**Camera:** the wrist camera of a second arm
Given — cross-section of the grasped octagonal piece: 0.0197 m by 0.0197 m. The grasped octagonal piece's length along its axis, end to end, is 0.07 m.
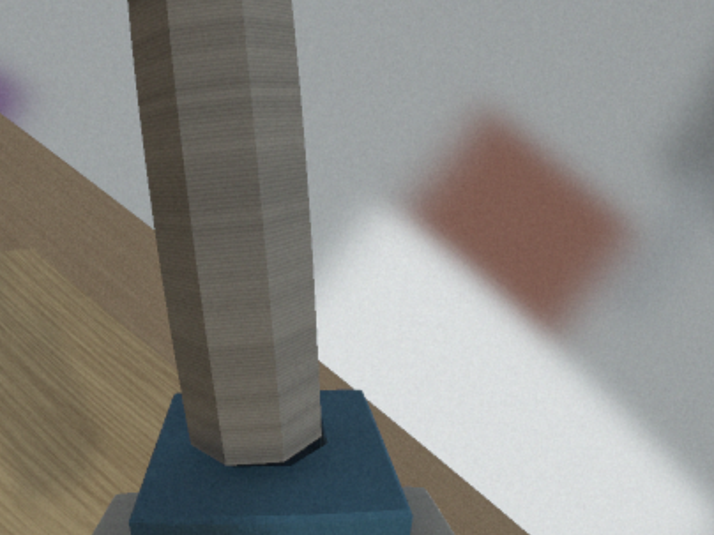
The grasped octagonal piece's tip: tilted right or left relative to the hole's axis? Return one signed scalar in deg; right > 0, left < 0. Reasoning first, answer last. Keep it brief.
Tip at (256, 426)
50 mm back along its center line: (219, 85)
If it were straight, that would be at (245, 86)
The difference has a component of 25.3 px left
At about 7.73 px/mm, that's 25.3 / 7.73 = 3.3 mm
Its tail end leans asin(3.3 / 50) = 4° that way, so its tip points right
Final answer: 4

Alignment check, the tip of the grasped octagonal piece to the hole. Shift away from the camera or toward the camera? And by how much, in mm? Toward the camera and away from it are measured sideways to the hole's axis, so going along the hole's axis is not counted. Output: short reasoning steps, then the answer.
Tip at (256, 426), hole at (262, 431)
Gap along the axis ≈ 3.8 mm
Pushed straight in, it lands at (256, 446)
Its miss has a component of 14.9 px toward the camera
Scale that way ≈ 3.09 px/mm
Offset = 14.9 / 3.09 = 4.8 mm
Final answer: away, 4.8 mm

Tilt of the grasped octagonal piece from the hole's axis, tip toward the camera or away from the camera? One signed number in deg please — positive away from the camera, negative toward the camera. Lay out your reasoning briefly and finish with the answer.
Tip at (256, 426)
50 mm back along its center line: (219, 85)
If it were straight, that would be at (245, 86)
The difference has a component of 3.5 px toward the camera
At about 1.21 px/mm, that's 3.5 / 1.21 = 2.9 mm
Its tail end leans asin(2.9 / 50) = 3° that way, so its tip points away from the camera
Final answer: 3

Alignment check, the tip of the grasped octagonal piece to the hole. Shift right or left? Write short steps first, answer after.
Tip at (256, 426), hole at (262, 431)
Gap along the axis ≈ 3.8 mm
Pushed straight in, it lands at (256, 446)
Its miss has a component of 5.6 px left
Scale that way ≈ 6.12 px/mm
Offset = 5.6 / 6.12 = 0.9 mm
Final answer: right

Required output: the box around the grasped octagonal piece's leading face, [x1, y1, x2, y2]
[192, 394, 320, 464]

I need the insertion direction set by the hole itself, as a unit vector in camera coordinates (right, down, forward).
[0.03, 0.93, 0.37]
